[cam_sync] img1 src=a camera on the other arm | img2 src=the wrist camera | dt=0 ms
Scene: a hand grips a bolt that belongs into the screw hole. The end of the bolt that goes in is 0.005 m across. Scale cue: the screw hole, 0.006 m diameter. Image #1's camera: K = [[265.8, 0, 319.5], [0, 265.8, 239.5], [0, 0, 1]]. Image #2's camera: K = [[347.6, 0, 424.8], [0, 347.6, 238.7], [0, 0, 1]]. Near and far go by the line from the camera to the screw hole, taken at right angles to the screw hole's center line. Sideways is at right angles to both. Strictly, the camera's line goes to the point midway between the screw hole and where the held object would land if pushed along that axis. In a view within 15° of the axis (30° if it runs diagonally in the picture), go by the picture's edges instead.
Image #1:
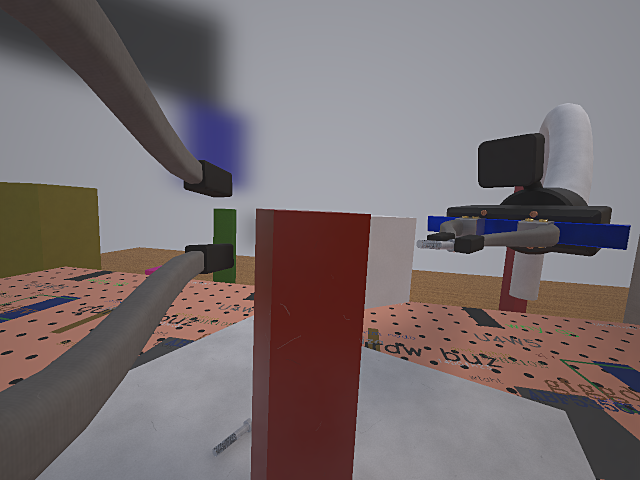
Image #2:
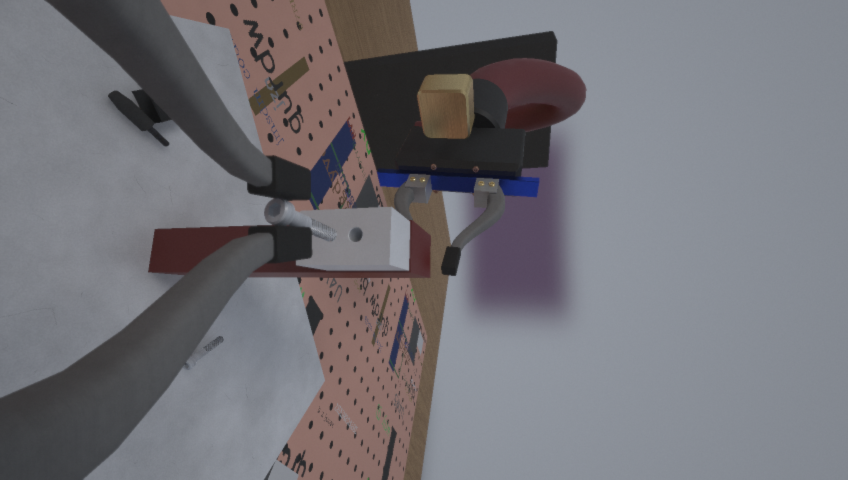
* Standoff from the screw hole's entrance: 20.3 mm
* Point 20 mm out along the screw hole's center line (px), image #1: (424, 245)
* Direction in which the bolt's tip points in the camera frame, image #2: [0.28, 0.23, 0.93]
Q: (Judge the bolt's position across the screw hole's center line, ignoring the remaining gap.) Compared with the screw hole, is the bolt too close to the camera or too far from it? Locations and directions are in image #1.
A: Too far
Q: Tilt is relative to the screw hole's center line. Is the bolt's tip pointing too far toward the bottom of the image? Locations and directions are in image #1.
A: No
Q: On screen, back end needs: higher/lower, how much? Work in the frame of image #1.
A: Higher, 4°
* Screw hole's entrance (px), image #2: (355, 234)
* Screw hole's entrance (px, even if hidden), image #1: (397, 245)
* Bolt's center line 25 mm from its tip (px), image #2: (284, 214)
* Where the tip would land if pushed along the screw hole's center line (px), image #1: (392, 244)
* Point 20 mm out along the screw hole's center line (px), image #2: (331, 224)
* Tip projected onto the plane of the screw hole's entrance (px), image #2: (355, 244)
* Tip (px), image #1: (419, 243)
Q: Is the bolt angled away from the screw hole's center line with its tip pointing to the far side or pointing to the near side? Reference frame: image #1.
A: Far side
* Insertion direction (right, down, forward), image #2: [0.23, 0.17, 0.96]
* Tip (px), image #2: (331, 235)
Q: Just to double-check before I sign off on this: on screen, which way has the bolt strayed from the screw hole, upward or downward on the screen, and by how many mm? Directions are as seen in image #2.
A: Downward, 3.6 mm
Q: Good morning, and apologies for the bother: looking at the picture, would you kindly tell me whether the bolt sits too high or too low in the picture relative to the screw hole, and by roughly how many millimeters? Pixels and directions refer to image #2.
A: Too low, by 3.6 mm
